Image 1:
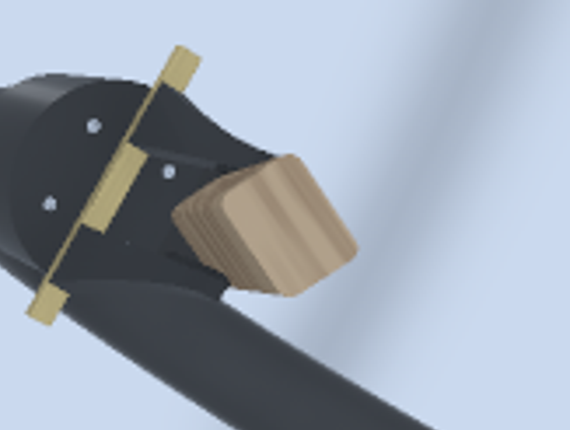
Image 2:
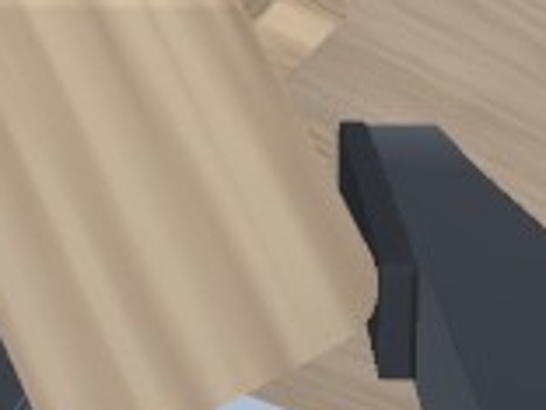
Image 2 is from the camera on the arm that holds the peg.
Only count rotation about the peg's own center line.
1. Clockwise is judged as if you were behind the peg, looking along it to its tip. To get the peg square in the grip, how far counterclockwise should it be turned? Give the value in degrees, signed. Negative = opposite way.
-27
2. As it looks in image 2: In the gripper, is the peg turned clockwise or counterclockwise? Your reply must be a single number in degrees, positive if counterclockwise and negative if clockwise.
27
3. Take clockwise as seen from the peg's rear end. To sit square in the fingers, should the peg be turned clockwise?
yes
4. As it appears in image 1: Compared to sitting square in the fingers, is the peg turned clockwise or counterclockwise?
clockwise
